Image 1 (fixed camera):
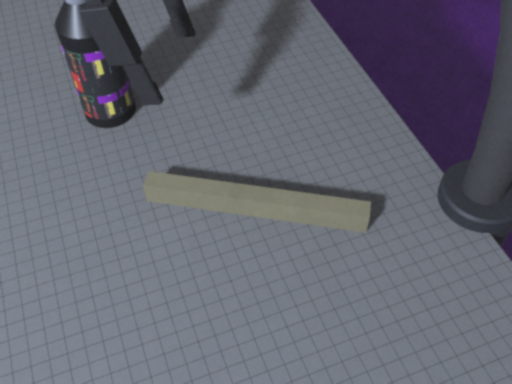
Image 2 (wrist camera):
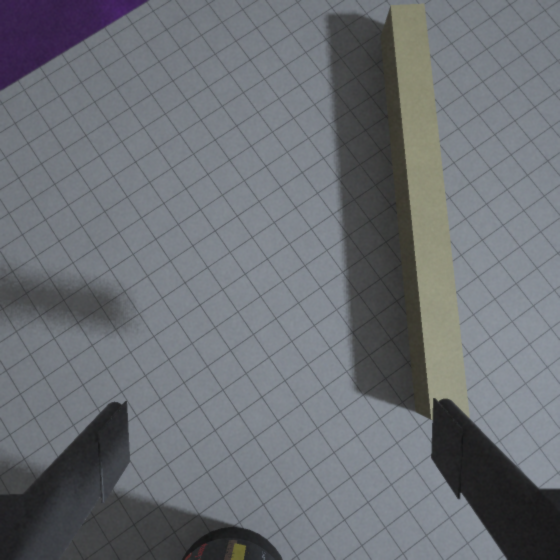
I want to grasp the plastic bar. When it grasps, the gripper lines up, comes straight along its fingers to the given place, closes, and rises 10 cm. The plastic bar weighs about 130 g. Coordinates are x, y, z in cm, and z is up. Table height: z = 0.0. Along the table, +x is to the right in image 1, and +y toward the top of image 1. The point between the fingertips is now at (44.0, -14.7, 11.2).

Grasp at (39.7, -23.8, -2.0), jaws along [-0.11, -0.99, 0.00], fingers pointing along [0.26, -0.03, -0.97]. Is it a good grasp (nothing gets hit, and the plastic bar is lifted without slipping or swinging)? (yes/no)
no
